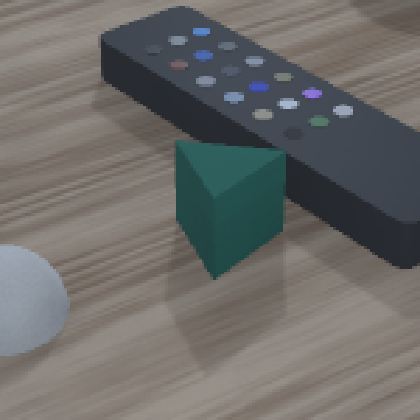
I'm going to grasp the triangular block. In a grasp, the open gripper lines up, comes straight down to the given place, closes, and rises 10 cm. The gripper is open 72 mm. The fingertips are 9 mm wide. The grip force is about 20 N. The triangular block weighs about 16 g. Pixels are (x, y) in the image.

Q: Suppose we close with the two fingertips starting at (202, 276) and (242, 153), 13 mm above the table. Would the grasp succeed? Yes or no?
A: Yes
